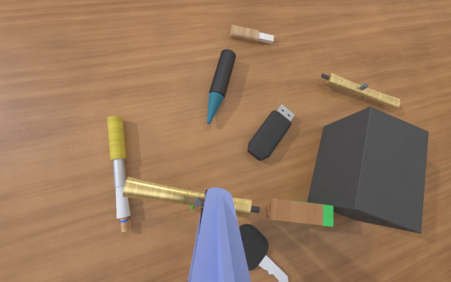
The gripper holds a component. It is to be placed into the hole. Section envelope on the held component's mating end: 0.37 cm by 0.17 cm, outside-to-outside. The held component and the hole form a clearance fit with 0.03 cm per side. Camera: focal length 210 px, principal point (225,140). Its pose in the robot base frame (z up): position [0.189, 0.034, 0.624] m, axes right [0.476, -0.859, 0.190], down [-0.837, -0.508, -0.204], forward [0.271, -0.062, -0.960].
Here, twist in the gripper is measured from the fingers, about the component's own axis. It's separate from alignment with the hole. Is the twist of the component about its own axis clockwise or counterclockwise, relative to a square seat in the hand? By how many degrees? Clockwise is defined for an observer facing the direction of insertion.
Hard to tell from this view: somewhere between 11 deg counterclockwise and 82 deg counterclockwise. A closer look or another angle would help.
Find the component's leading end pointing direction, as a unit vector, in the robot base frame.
[0.32, -0.95, 0.00]
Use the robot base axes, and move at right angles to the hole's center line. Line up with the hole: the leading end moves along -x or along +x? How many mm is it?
+x, 1 mm
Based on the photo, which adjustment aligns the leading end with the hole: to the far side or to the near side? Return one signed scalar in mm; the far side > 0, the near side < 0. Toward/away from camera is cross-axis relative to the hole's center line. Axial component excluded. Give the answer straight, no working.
3
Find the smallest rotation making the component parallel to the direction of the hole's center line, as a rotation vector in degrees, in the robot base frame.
[0, 0, 3]
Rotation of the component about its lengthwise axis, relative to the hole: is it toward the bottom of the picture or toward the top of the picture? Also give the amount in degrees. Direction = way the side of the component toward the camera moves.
Can't tell exactly from this view: probably between 47 deg up and 24 deg down. I'd look again from closer, or from another side.
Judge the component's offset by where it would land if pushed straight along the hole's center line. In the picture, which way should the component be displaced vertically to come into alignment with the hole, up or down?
Up
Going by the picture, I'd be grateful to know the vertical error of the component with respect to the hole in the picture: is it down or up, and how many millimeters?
Down, 2 mm
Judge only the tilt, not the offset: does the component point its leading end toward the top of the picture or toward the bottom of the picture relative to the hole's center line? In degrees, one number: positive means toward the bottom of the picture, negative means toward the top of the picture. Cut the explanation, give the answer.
3
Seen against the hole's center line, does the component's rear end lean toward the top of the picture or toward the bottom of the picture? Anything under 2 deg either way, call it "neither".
up
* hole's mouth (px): (269,208)
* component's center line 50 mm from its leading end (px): (175,195)
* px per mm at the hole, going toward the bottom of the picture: 1.7
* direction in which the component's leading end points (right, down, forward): [0.97, 0.21, 0.14]
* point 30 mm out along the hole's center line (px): (221,202)
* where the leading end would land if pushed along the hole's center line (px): (271,211)
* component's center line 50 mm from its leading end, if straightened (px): (174,200)
